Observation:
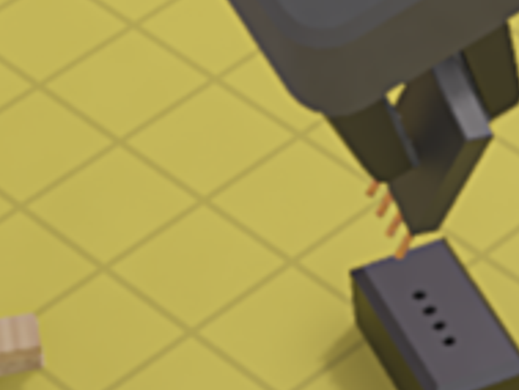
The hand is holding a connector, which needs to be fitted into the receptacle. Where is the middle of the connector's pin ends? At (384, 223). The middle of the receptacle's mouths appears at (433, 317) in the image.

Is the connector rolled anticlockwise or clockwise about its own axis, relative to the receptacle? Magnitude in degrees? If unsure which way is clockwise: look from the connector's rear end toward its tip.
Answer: anticlockwise, 2°
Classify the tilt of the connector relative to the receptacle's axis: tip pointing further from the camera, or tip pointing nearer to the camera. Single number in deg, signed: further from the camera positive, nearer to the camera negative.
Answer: 13
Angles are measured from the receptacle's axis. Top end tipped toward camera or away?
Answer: toward
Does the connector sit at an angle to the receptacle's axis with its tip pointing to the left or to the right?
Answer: left
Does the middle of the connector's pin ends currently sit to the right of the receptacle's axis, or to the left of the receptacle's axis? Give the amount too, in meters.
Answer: left, 0.006 m
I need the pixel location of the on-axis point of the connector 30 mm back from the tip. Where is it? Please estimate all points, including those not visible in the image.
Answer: (453, 102)
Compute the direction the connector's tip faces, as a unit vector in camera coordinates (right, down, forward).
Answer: [-0.30, 0.56, 0.77]
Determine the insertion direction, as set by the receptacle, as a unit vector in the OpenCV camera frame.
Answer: [0.08, 0.75, 0.66]
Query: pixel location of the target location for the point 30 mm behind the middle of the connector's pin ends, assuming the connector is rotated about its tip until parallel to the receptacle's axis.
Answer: (369, 62)
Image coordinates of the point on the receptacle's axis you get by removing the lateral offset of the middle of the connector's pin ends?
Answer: (425, 220)
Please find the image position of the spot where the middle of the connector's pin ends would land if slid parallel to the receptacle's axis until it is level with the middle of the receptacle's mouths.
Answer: (393, 320)
